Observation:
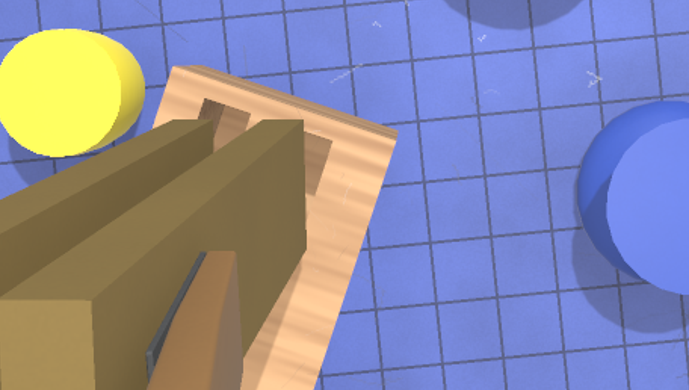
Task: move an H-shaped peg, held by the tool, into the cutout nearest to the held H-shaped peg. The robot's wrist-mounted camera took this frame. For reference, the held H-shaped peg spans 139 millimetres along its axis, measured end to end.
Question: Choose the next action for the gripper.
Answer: Tilt the H-shaped peg's back end 3° right and 5° toward the top of the picture, pivoting on its tip. Twist it 19° clockwise, as seen from its back end. Move the H-shaped peg 1.7 mm toward the bottom of the picture. Then guide it straight in.
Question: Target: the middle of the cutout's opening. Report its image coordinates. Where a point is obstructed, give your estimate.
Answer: [247, 183]
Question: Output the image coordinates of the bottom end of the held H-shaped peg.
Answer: [240, 184]
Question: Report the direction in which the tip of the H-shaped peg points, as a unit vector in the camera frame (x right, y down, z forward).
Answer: [0.05, -0.09, 0.99]
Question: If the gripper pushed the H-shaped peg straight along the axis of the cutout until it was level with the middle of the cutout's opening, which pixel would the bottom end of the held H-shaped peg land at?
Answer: [249, 177]
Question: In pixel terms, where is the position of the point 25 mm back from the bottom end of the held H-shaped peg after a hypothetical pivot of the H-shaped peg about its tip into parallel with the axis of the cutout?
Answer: [219, 199]
